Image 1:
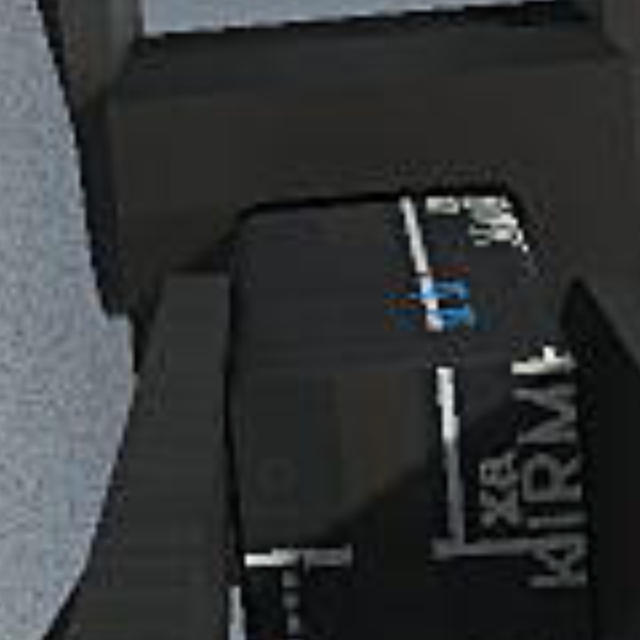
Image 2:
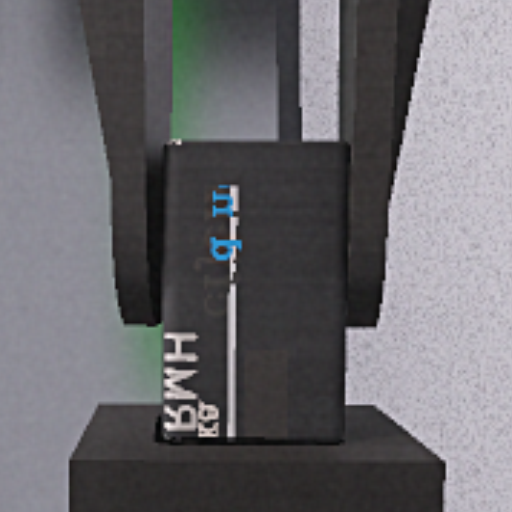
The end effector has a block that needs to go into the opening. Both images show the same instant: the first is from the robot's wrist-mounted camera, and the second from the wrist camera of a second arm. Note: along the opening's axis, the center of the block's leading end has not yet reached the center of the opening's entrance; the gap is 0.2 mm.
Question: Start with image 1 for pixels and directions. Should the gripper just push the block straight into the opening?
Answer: Yes. It's lined up and straight, so guide it straight in.
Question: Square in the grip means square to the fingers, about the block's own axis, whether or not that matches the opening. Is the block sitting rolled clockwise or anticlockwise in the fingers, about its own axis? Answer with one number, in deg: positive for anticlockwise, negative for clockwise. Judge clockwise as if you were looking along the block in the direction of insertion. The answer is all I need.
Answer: +5
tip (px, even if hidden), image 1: (382, 334)
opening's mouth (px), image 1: (387, 332)
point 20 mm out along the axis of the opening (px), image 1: (410, 467)
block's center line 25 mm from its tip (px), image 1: (410, 514)
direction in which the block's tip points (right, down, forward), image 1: [0.04, -0.14, 0.99]
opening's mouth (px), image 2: (244, 428)
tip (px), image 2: (247, 426)
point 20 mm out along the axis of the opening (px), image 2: (246, 224)
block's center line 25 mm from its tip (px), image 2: (251, 170)
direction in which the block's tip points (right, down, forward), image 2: [0.00, 0.99, 0.11]
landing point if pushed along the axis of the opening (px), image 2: (247, 428)
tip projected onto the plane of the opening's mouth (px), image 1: (382, 333)
